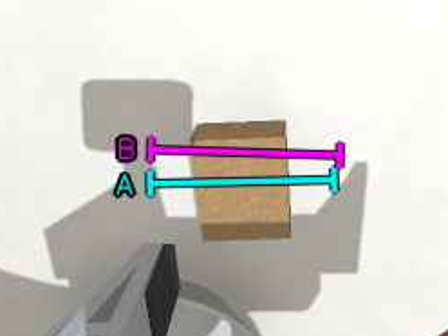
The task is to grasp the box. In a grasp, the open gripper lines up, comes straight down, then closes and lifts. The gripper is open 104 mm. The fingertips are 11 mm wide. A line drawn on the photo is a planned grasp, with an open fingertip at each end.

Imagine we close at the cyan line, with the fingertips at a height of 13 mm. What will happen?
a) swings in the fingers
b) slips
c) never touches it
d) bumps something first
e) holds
e
